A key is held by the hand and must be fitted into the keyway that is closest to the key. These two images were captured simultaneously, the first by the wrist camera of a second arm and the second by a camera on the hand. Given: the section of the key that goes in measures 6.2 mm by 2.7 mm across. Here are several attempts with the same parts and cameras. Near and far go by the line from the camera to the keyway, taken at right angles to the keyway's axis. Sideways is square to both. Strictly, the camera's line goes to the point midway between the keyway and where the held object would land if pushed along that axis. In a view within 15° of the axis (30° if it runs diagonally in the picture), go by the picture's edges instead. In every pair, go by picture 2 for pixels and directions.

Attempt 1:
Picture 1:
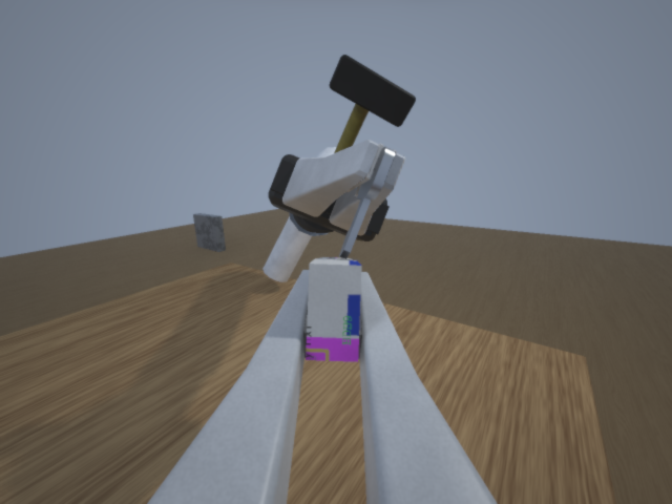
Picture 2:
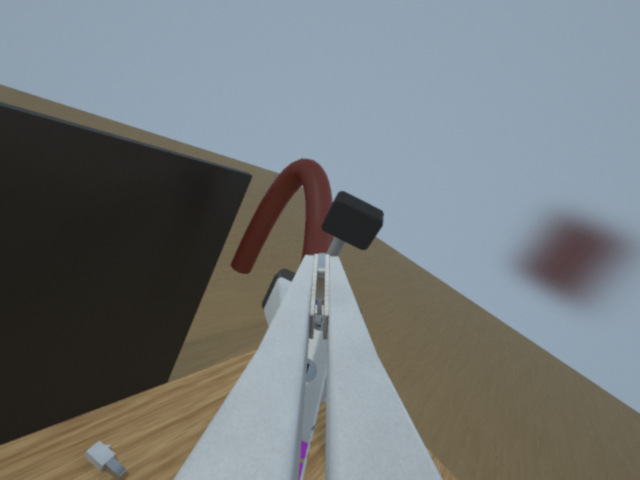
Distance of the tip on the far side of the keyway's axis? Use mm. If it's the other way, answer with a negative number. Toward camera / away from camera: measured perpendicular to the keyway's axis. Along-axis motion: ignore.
-1.9
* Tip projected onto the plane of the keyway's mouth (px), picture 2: (318, 324)

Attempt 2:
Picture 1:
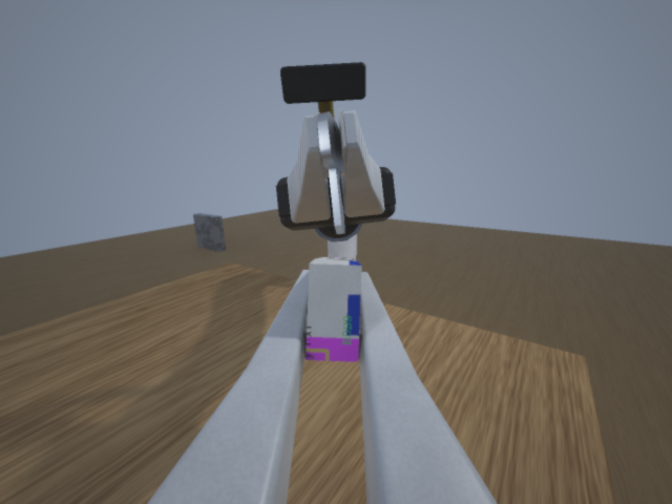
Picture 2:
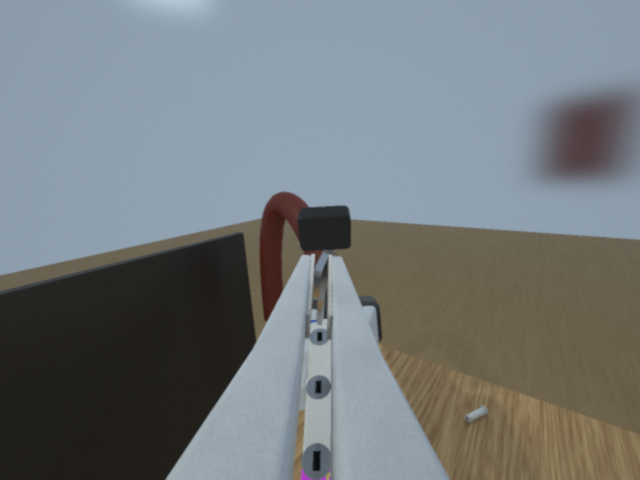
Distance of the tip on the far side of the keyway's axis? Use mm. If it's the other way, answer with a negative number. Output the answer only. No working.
0.6
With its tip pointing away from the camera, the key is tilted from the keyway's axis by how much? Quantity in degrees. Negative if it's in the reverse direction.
1
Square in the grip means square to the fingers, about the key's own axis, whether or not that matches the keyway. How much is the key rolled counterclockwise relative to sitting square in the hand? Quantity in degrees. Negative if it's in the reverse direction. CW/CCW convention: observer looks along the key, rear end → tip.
-14
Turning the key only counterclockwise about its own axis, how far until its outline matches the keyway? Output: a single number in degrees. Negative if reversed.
15
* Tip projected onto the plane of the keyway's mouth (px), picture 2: (321, 335)

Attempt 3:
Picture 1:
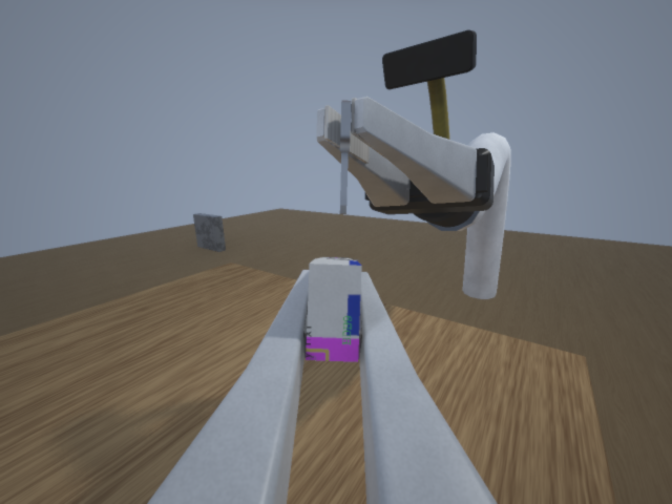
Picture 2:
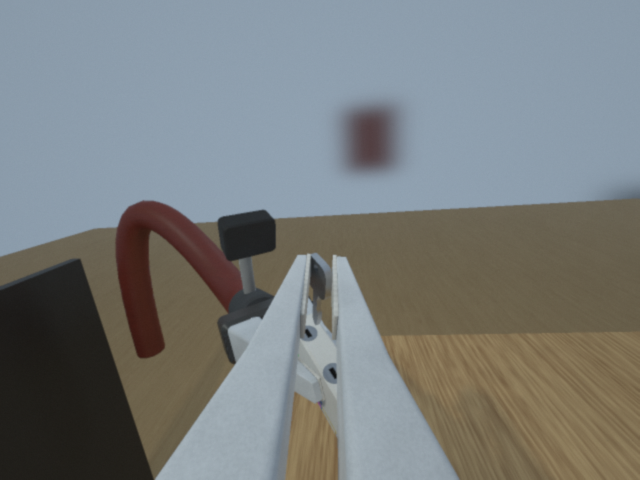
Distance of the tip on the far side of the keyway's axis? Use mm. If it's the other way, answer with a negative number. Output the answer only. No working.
-8.5
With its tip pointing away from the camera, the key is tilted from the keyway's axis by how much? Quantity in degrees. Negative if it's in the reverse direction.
-1
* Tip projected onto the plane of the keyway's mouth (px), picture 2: (316, 345)

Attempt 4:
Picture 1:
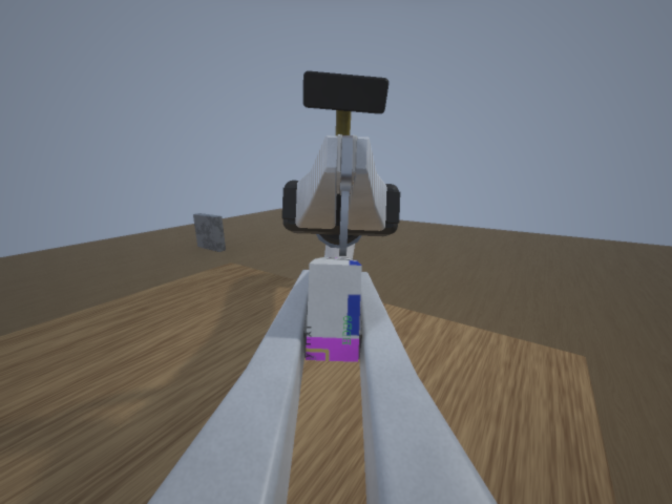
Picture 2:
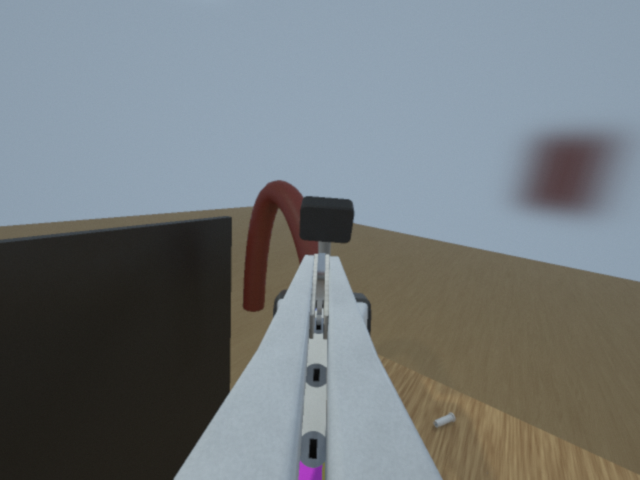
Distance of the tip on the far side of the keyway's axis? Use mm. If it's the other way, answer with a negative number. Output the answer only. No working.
0.0
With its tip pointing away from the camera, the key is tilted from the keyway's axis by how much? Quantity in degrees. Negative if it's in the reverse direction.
0
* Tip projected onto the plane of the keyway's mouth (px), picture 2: (318, 325)

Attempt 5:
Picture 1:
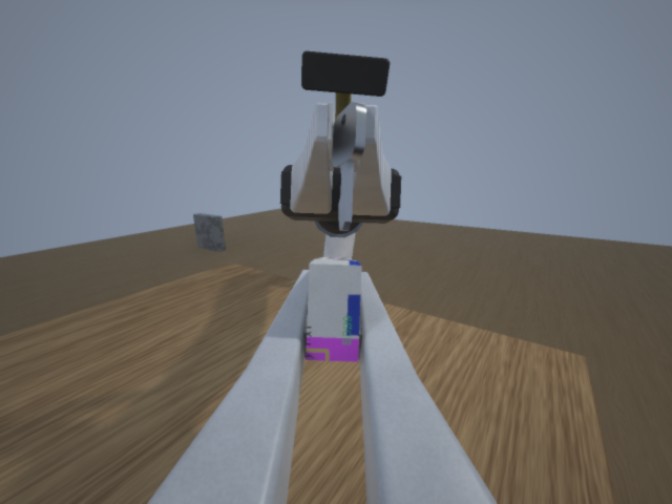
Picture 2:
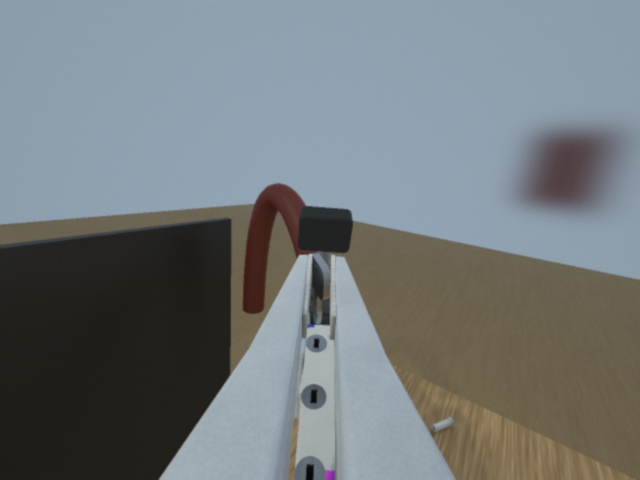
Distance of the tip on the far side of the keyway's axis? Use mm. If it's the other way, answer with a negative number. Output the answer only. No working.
5.3
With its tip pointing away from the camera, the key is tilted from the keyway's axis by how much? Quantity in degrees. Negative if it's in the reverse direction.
0
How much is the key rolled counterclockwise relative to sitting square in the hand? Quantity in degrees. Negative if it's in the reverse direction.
25
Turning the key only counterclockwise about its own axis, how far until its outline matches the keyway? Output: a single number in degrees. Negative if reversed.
-25
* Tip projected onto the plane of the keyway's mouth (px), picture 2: (316, 335)

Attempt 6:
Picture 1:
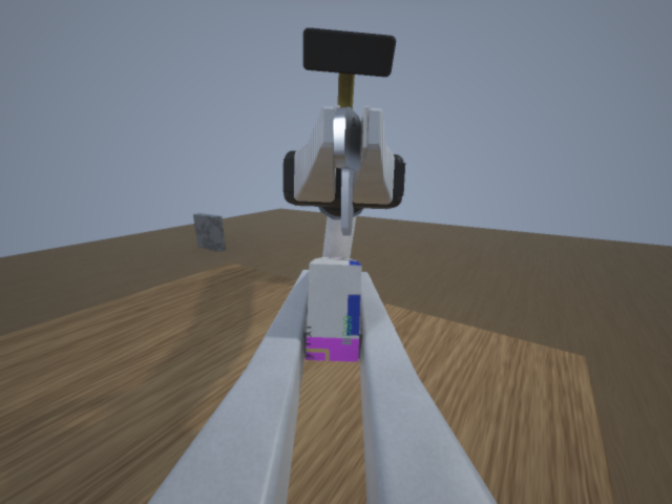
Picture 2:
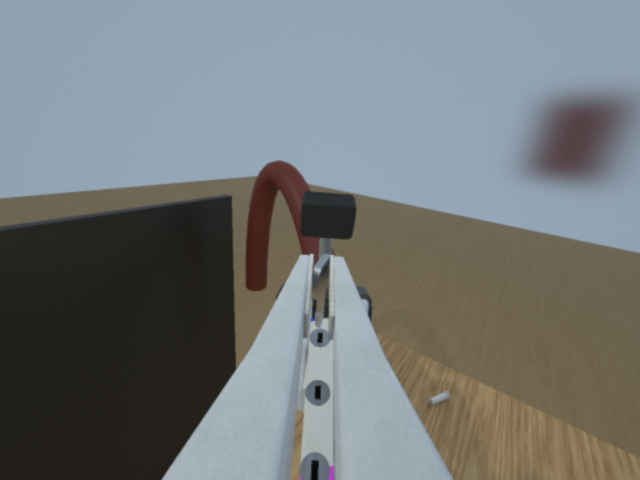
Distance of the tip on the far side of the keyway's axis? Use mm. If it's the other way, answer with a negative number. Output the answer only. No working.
1.0
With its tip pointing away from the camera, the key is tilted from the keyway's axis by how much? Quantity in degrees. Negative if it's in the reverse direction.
-9
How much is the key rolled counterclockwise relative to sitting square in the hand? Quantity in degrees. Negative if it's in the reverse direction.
-21
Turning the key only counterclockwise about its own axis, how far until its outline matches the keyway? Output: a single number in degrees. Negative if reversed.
21
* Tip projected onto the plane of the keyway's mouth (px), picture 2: (317, 335)
